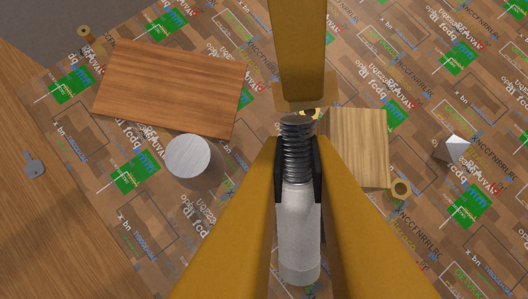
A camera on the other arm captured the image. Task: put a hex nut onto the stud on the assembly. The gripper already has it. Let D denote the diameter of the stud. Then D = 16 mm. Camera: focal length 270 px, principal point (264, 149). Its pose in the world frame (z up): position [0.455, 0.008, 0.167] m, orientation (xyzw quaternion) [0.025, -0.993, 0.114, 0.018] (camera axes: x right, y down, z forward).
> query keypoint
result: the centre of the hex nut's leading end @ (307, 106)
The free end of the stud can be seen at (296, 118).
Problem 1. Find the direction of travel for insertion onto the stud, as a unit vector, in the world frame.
[-0.12, 0.83, -0.54]
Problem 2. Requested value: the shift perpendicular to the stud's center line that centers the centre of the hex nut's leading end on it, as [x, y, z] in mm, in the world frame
[5.4, 2.0, 1.8]
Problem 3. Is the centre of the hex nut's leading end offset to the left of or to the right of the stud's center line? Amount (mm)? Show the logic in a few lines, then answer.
Leading end at (307, 106), stud at (296, 118)
Gap along the axis ≈ 4.8 mm
Pushed straight on, it lands at (307, 116)
Its miss has a component of 10.9 px to the right
Scale that way ≈ 2.16 px/mm
Offset = 10.9 / 2.16 = 5.0 mm
So: 5.0 mm right
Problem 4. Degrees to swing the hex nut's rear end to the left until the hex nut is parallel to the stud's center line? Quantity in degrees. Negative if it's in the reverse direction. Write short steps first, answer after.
Leading end at (307, 106)
10 mm back along its center line: (303, 84)
If it were straight, that would be at (306, 84)
The difference has a component of 3.3 px to the left
At about 2.23 px/mm, that's 3.3 / 2.23 = 1.5 mm
Its rear end leans asin(1.5 / 10) = 9° that way, so its leading end points to the right
So: -9
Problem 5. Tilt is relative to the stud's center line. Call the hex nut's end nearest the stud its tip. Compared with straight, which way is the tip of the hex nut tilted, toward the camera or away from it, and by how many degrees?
Toward the camera, 5°
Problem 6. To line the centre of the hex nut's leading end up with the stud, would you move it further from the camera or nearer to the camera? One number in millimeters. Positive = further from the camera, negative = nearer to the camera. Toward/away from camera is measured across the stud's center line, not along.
-3.3
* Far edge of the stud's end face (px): (296, 114)
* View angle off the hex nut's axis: 83°
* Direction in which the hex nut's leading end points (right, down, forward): [0.19, 0.95, 0.24]
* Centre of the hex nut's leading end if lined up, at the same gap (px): (296, 108)
